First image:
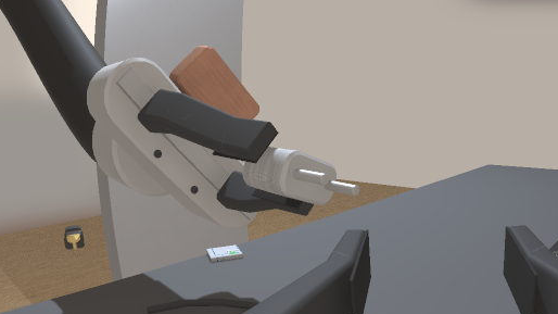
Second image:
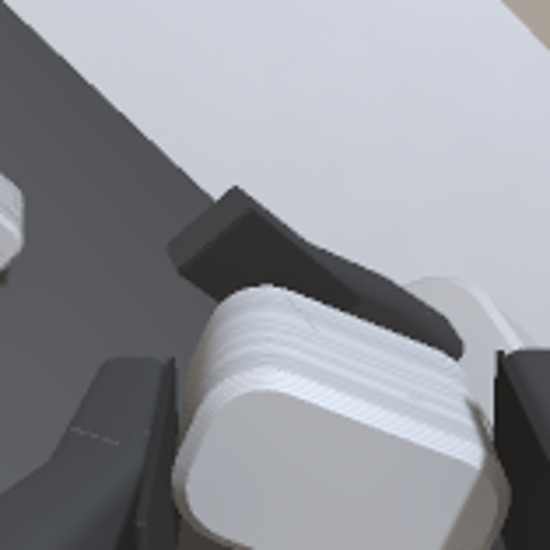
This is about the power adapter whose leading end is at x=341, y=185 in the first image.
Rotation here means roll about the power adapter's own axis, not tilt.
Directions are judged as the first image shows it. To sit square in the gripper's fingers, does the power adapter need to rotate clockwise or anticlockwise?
clockwise

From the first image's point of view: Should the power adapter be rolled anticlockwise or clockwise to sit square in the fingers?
clockwise

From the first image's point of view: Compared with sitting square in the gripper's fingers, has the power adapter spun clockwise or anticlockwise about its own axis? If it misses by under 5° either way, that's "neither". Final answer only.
anticlockwise
